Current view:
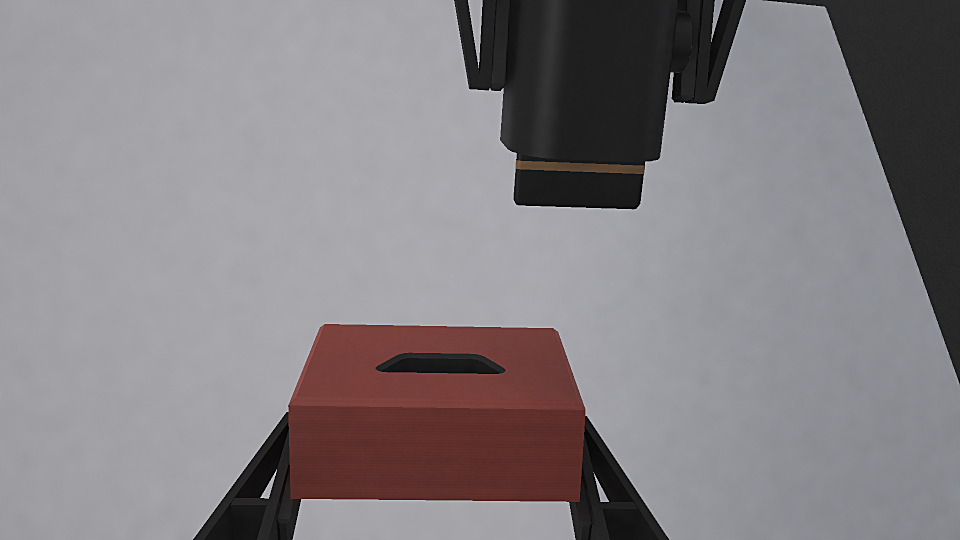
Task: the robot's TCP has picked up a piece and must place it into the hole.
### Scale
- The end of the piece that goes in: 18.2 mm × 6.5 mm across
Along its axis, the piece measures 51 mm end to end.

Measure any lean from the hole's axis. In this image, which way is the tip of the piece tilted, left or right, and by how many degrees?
Left, 2 degrees
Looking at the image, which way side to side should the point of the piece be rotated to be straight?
Right
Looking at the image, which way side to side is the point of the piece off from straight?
Left
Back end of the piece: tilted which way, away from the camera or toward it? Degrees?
Toward the camera, 2°
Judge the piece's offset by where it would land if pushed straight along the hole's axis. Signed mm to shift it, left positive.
19.0 mm
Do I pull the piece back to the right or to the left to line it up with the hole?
left
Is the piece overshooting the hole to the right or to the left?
right
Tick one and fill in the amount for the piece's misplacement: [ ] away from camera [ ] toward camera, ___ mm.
Toward camera, 8.7 mm
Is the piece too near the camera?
Yes
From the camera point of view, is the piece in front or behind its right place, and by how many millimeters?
In front, 8.7 mm
